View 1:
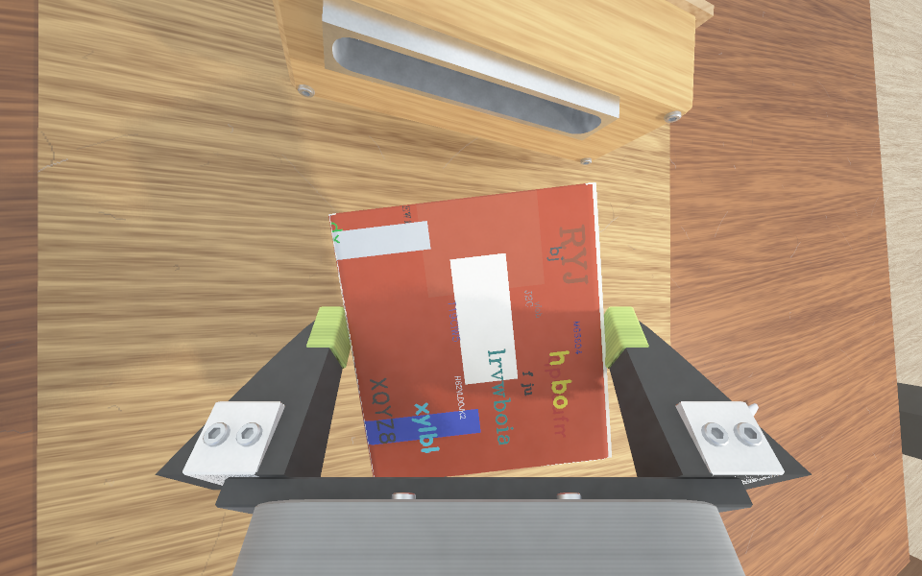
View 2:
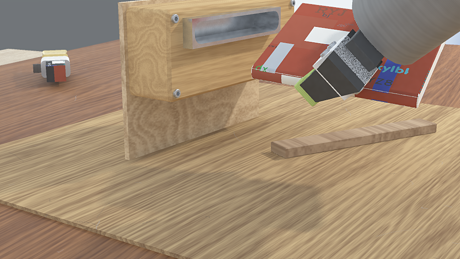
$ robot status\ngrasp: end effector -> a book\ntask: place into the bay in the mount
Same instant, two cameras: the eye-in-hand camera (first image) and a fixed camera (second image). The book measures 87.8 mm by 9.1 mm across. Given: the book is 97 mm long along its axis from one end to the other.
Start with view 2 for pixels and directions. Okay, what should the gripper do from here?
Swing the book's tail end 3° toward the top of the picture and 13° to the near side, pivoting on its leading end. Turn it 21° clockwise, as seen from its tail end. Shift the book 5 mm toward the top of the picture and 4 mm to the far side. Then guide it straight in.
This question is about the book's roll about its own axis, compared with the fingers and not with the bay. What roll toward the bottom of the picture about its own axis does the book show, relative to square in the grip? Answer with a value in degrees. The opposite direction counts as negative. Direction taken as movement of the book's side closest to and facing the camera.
0
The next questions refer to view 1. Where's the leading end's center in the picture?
(460, 200)
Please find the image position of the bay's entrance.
(484, 95)
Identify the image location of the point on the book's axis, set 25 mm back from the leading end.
(468, 274)
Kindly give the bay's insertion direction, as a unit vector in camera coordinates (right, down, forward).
[0.05, -1.00, 0.02]
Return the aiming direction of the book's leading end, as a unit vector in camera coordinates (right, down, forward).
[-0.12, -0.98, -0.14]
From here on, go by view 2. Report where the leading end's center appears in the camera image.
(278, 38)
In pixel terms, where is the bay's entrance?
(240, 26)
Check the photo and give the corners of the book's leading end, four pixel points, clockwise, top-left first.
(302, 2), (302, 12), (252, 79), (251, 67)
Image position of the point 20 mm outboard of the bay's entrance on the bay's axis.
(264, 28)
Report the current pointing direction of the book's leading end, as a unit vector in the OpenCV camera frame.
[-0.90, -0.19, 0.38]
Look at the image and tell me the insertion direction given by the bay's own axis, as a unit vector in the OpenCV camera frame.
[-0.79, -0.16, 0.59]
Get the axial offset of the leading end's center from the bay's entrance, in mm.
34
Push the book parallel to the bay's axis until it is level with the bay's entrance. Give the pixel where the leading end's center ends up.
(235, 34)
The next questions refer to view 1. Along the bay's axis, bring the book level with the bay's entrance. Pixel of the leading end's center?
(465, 99)
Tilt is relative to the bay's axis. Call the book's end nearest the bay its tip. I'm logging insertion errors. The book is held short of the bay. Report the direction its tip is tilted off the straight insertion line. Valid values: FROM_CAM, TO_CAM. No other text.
TO_CAM
